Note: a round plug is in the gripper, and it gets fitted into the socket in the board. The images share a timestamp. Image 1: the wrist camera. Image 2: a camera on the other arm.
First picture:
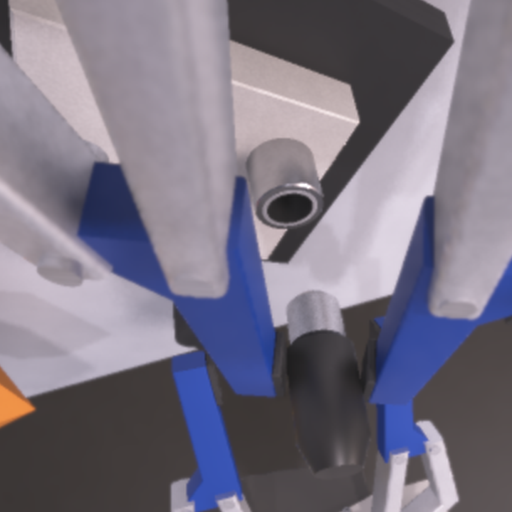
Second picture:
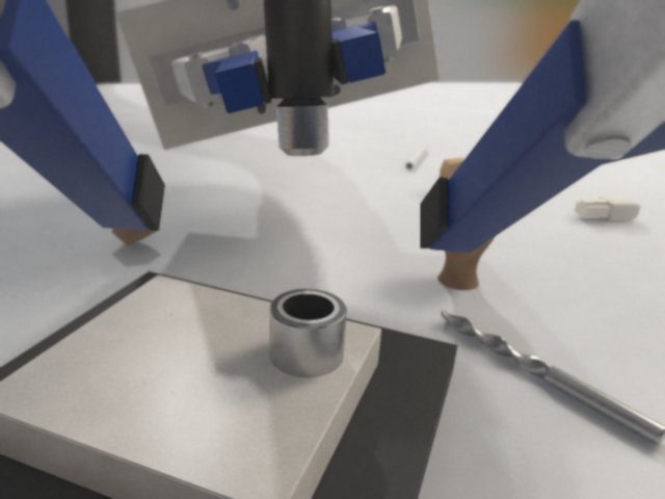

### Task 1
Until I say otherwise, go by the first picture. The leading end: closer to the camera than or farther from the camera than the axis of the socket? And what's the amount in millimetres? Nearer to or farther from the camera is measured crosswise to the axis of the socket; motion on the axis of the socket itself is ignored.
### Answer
Closer, 14.8 mm
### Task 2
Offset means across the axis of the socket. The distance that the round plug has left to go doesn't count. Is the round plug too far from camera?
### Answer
No
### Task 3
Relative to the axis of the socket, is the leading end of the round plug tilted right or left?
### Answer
Right
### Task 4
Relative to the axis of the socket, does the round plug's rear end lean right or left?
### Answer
Left
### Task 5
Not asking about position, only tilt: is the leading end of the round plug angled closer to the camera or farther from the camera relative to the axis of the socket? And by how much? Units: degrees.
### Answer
Farther, 9°
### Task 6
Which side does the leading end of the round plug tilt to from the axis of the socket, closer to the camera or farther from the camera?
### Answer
Farther
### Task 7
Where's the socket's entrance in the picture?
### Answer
(290, 208)
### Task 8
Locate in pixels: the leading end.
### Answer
(311, 301)
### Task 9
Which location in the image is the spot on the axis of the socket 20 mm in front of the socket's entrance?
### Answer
(303, 270)
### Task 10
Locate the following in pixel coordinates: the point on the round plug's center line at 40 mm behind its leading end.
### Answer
(337, 458)
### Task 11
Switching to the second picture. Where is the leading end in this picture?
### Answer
(304, 154)
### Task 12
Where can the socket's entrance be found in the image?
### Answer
(308, 306)
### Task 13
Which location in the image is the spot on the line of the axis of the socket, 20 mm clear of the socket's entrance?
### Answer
(311, 236)
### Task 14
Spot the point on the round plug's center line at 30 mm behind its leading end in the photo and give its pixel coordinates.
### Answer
(298, 29)
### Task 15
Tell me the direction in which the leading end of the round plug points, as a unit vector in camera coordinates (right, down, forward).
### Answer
[0.03, 0.96, 0.28]
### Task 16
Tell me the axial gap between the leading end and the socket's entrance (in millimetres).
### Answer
36.5 mm
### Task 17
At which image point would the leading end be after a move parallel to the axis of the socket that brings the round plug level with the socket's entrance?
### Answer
(300, 279)
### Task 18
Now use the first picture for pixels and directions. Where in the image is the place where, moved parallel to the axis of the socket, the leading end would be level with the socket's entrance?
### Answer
(283, 173)
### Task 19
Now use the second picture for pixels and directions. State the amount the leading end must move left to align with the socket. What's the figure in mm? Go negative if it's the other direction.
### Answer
-2.4
